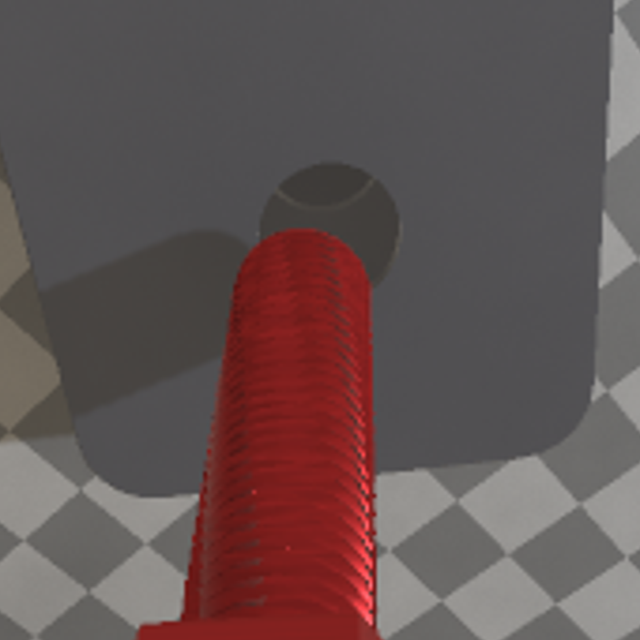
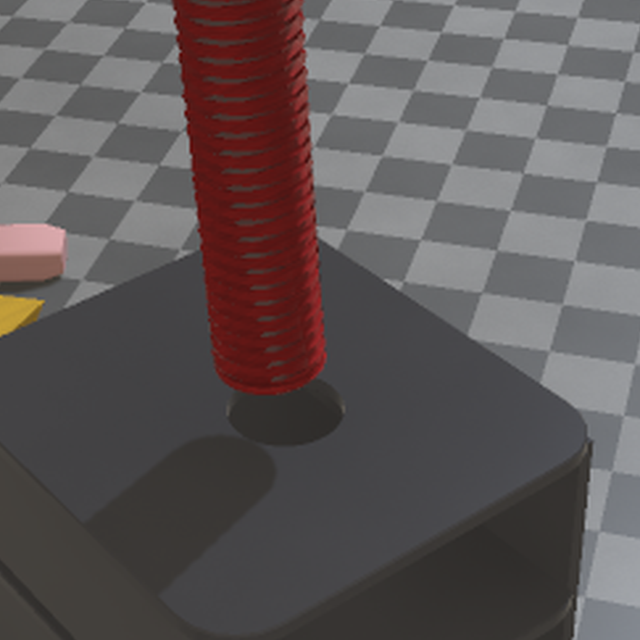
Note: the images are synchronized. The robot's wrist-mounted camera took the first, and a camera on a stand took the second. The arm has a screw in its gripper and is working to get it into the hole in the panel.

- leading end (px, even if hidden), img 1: [301, 294]
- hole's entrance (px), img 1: [329, 236]
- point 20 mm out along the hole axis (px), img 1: [335, 295]
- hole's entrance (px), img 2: [285, 408]
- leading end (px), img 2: [269, 362]
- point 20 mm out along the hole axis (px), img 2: [283, 318]
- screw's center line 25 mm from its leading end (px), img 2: [259, 243]
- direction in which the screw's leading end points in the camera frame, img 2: [0.10, 0.81, 0.58]
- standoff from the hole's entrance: 13.9 mm
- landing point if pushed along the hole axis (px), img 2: [271, 424]
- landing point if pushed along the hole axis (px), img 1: [299, 253]

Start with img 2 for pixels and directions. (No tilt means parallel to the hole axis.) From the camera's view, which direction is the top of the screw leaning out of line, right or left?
Left

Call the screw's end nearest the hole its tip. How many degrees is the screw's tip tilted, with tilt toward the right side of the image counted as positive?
3°

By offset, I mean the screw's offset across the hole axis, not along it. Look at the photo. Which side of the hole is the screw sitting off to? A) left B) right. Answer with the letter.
A

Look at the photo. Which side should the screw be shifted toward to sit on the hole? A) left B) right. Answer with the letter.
B

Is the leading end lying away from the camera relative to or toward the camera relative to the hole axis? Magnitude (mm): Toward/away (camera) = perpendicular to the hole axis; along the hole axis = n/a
toward, 4.4 mm

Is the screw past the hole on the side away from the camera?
No
